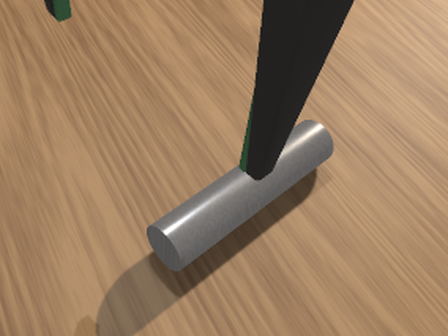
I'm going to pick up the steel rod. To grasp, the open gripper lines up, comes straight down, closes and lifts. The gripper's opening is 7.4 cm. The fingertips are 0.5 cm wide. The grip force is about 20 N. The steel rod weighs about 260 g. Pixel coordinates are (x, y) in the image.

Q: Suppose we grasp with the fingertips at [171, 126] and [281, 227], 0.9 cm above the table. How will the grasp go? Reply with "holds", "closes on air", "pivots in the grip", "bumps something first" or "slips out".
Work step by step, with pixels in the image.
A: Way in: clear.
The fingers overlap it by 1.3 cm from their tips.
Width at the pads: 2.0 cm
Once gripped, the pads press on it head-on.
Weight: about 260 g
Center of mass: [246, 189], 0.1 cm horizontally from the middle of where it's gripped
The pads can hold that.
Answer: holds
